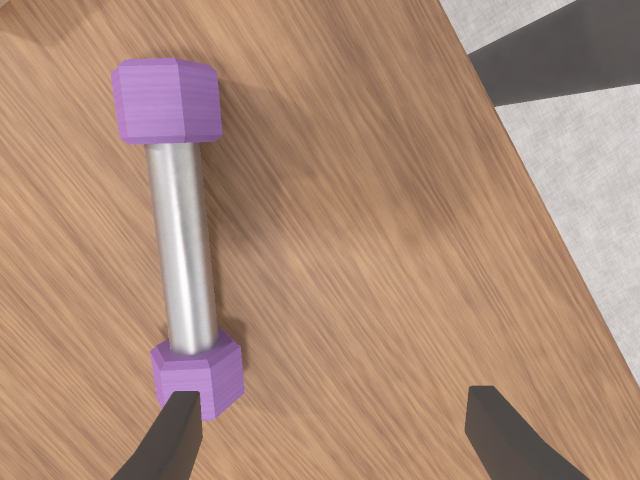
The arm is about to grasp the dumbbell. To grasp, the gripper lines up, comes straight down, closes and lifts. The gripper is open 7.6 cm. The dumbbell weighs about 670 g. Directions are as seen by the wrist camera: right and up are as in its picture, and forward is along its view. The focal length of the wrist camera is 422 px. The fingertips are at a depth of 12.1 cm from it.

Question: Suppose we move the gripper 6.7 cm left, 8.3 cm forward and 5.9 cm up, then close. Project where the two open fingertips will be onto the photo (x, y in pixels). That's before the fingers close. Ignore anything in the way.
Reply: [110, 219] and [270, 219]

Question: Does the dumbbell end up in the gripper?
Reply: Yes.
